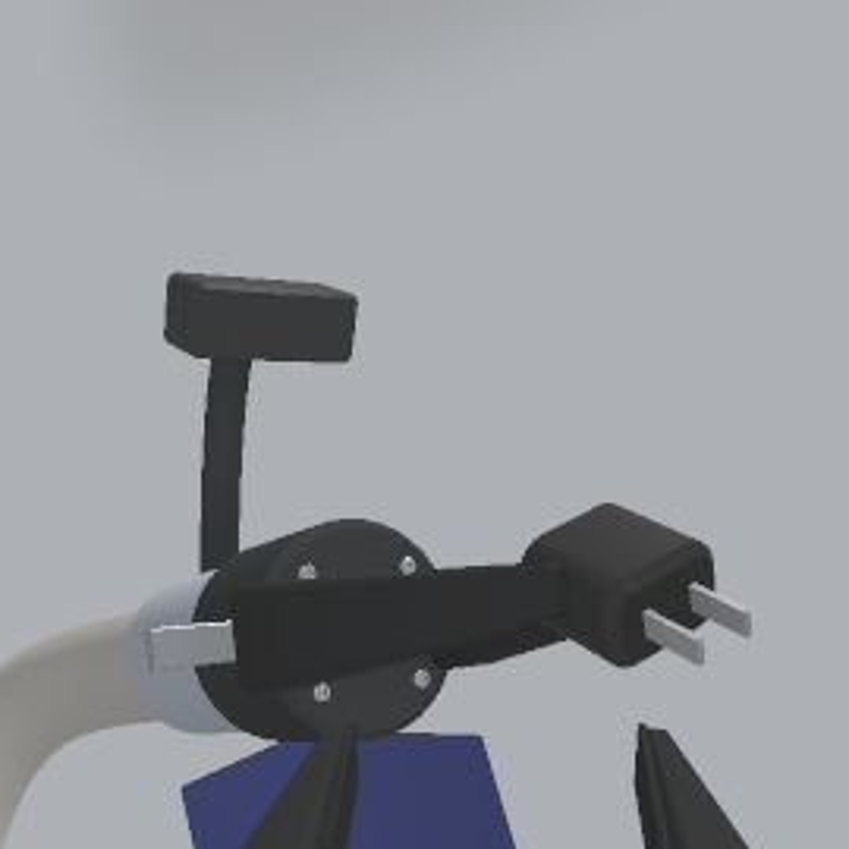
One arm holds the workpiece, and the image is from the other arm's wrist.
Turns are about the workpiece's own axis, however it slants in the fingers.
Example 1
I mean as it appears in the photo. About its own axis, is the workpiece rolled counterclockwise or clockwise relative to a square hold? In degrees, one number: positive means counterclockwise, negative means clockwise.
22

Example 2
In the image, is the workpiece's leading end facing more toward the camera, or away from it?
Toward
